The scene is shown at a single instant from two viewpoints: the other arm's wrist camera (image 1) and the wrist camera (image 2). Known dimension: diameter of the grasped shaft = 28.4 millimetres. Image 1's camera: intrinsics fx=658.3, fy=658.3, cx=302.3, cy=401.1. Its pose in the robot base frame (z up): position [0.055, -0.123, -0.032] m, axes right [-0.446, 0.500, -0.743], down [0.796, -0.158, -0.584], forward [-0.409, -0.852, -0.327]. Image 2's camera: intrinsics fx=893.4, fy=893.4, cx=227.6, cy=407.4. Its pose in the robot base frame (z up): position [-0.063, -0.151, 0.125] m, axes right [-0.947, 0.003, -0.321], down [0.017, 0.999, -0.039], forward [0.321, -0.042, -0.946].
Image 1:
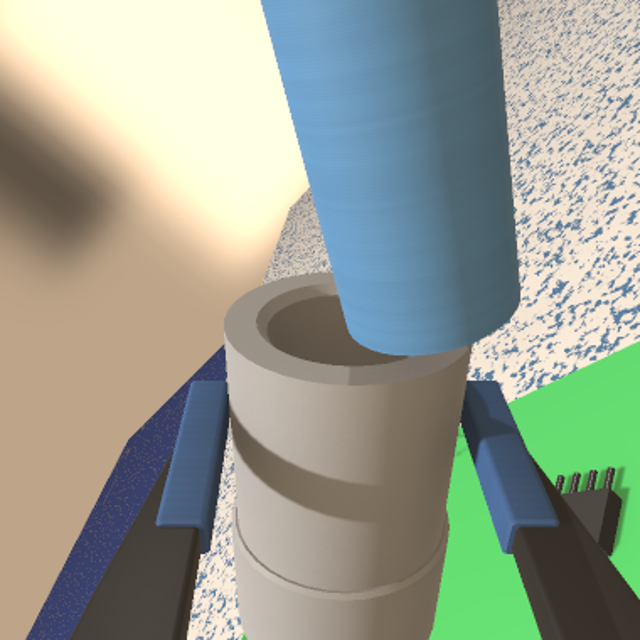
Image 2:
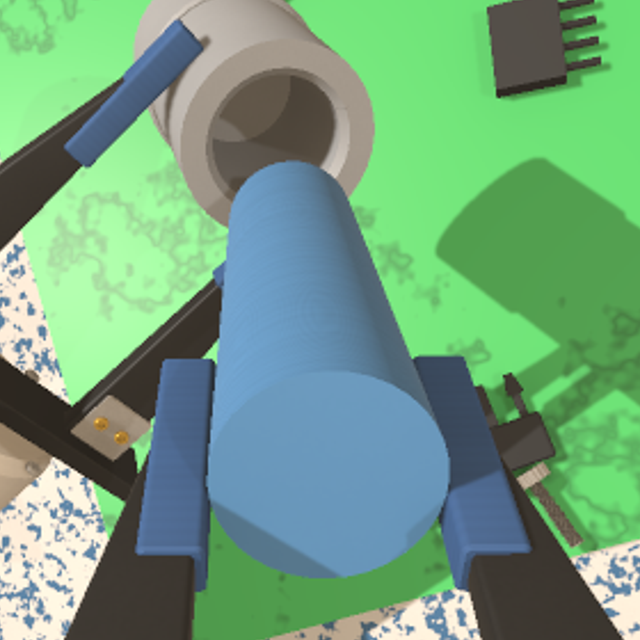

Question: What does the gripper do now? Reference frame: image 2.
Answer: Swing the grasped shaft's back end 13° right and 9° down in the image, pivoting on its tip. Shift the grasped shaft 1.4 mm left and 16.1 mm up in the image. Then slide it straight in.
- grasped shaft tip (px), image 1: (430, 304)
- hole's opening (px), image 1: (347, 319)
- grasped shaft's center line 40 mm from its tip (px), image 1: (384, 41)
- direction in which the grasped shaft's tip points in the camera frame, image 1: [0.26, 0.77, 0.58]
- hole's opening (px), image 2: (278, 144)
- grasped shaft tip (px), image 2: (290, 223)
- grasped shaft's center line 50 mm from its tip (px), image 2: (301, 296)
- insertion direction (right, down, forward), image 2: [-0.20, -0.57, 0.80]
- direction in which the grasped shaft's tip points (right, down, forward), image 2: [0.02, -0.45, 0.89]
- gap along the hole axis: 7.6 mm
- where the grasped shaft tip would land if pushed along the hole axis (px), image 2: (282, 210)
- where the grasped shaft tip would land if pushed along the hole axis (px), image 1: (425, 345)
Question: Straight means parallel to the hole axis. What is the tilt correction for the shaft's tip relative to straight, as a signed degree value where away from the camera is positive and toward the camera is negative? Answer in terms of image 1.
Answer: -6°
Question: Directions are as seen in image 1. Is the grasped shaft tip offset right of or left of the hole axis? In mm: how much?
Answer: right, 14.1 mm
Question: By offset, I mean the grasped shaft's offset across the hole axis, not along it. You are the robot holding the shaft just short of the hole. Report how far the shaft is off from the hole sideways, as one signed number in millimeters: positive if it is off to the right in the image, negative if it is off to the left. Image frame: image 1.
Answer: +14.1 mm
